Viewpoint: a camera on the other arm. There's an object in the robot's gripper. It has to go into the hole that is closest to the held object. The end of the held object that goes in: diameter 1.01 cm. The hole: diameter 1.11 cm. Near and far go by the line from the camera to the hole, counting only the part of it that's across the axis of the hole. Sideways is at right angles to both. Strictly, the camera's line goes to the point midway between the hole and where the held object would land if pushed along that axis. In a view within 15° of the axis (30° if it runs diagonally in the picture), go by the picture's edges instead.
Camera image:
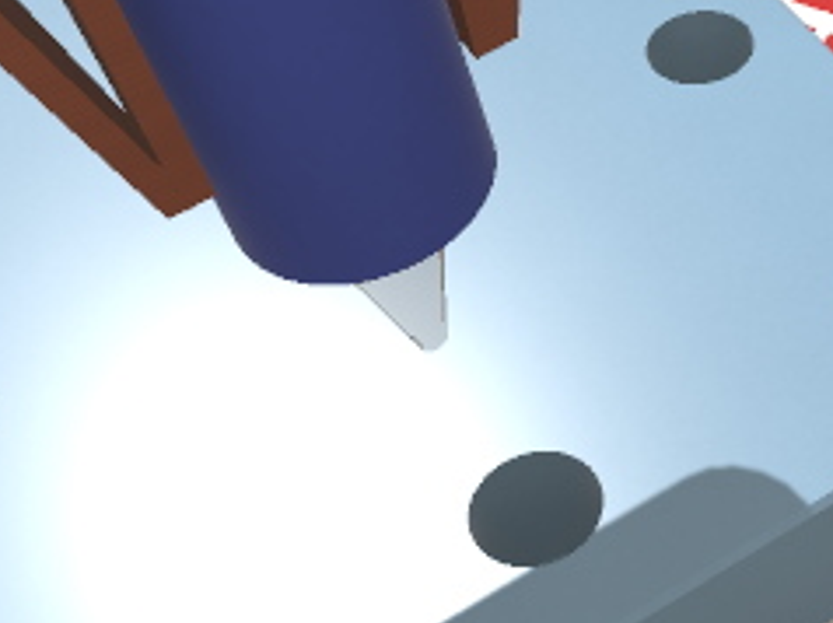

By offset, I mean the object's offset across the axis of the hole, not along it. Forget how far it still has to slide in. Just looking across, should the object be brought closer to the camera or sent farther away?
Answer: closer
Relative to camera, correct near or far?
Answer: Near
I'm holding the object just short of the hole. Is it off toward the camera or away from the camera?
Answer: It's off away from the camera.
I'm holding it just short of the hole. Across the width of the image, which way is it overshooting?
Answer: To the left.
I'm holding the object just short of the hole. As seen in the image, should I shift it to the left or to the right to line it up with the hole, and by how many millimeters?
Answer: To the right, 3.1 mm
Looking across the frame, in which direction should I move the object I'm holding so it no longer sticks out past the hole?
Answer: To the right.
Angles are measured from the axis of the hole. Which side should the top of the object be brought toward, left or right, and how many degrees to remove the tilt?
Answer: Right, 2°
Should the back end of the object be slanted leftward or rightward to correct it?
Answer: It should be slanted rightward.
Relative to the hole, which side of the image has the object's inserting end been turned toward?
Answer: Right
